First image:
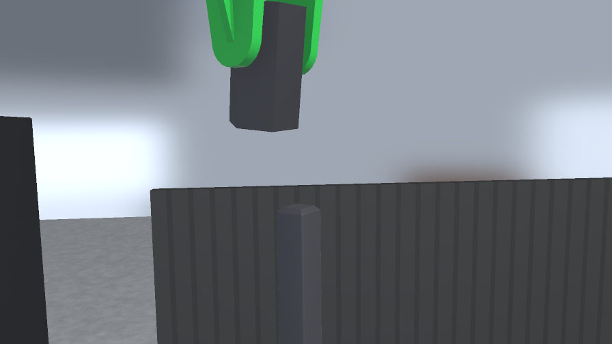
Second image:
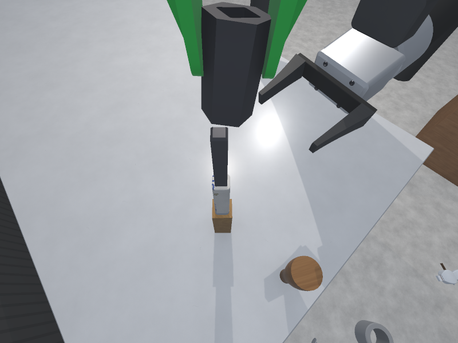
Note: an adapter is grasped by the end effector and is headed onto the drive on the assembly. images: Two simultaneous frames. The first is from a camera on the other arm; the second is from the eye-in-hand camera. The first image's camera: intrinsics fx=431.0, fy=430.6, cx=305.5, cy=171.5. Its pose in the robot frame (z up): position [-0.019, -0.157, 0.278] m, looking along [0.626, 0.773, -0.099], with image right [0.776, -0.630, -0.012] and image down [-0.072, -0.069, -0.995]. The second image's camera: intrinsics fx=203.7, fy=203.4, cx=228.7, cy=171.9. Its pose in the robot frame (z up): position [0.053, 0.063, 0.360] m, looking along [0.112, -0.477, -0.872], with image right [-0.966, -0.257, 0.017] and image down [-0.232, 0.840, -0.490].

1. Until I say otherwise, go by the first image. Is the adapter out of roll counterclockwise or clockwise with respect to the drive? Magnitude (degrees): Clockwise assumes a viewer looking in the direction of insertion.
counterclockwise, 25°
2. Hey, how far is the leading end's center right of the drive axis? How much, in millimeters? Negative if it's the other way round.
-13.1
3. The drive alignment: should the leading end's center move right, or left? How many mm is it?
right, 13.1 mm
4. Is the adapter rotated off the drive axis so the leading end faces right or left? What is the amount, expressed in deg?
left, 4°
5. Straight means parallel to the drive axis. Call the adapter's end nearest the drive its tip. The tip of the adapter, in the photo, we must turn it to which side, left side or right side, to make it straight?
right
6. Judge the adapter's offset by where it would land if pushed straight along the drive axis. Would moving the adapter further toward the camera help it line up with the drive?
Yes
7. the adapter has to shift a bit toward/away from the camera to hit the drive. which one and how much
toward, 4.0 mm
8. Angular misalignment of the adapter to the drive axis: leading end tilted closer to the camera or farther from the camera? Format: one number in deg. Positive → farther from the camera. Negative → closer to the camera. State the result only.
10
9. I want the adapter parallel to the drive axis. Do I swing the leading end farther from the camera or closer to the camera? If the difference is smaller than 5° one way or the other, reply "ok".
closer
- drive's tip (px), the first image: [298, 206]
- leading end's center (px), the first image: [263, 125]
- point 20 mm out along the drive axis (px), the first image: [297, 154]
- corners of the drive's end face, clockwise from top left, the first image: [279, 207], [295, 203], [317, 205], [301, 209]
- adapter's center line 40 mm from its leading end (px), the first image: [268, 16]
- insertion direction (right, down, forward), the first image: [0.01, 0.99, 0.10]
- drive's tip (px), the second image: [219, 132]
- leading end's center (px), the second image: [226, 112]
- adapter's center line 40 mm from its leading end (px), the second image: [236, 24]
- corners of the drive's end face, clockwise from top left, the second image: [211, 126], [226, 126], [226, 138], [211, 138]
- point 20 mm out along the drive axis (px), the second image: [218, 111]
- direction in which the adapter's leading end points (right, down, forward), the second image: [-0.11, 0.63, 0.77]
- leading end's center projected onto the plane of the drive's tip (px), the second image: [226, 146]
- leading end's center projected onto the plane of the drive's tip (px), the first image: [265, 205]
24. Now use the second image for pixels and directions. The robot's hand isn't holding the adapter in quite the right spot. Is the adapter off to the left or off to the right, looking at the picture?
It's off to the right.
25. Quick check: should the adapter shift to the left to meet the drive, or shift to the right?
It should shift to the left.
